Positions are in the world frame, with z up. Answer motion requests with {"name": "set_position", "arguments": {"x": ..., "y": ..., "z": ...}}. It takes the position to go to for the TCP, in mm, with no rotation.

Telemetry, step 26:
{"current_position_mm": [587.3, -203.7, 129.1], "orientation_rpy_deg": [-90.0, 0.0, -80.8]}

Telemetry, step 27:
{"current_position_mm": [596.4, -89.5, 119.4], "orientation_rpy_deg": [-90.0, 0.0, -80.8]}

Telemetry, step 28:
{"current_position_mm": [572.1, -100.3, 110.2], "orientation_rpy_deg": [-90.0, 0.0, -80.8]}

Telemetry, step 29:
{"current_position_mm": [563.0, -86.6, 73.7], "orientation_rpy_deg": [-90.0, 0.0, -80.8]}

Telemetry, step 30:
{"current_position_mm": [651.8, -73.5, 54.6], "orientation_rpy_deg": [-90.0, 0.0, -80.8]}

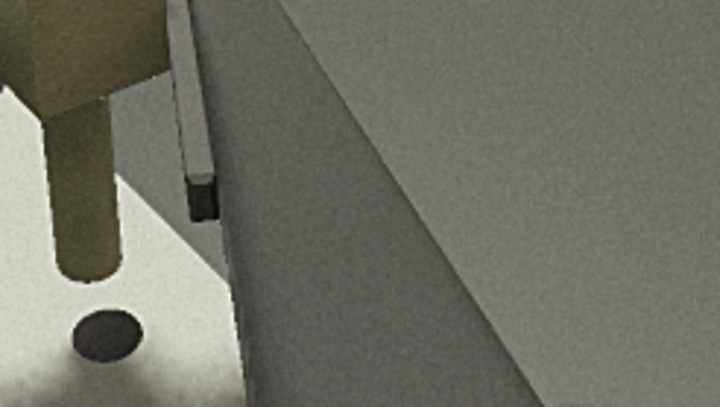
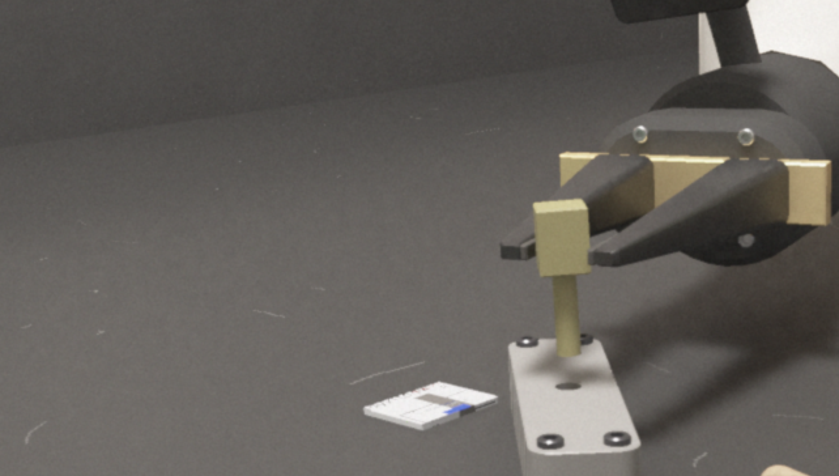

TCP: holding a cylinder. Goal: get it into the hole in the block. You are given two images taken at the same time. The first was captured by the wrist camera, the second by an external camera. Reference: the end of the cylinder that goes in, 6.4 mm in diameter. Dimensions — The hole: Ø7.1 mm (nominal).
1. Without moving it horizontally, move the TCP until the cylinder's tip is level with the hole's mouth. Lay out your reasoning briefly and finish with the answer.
Now at [651.8, -73.5, 54.6]
Move by [0.0, 0.0, -9.3]
x: 651.8 + 0.0 = 651.8
y: -73.5 + 0.0 = -73.5
z: 54.6 - 9.3 = 45.3
Final answer: {"name": "set_position", "arguments": {"x": 651.8, "y": -73.5, "z": 45.3}}
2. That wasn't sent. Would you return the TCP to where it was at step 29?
{"name": "set_position", "arguments": {"x": 563.0, "y": -86.6, "z": 73.7}}
